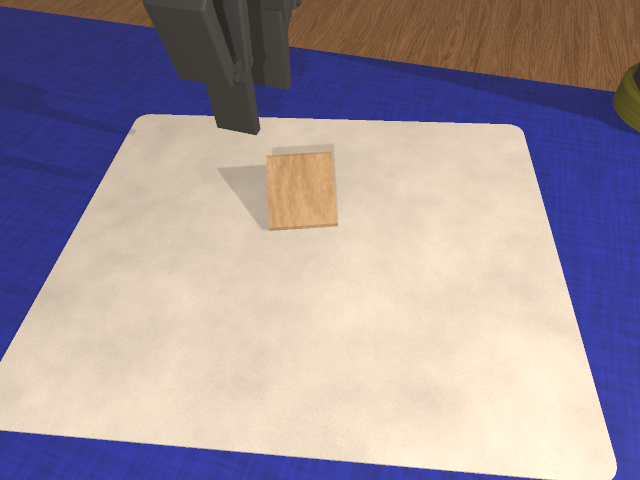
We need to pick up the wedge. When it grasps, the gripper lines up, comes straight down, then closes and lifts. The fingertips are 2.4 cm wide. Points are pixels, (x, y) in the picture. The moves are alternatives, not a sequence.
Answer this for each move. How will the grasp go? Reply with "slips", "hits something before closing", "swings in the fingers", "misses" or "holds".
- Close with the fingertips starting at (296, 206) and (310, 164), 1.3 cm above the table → hits something before closing
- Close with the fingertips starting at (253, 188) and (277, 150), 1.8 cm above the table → slips
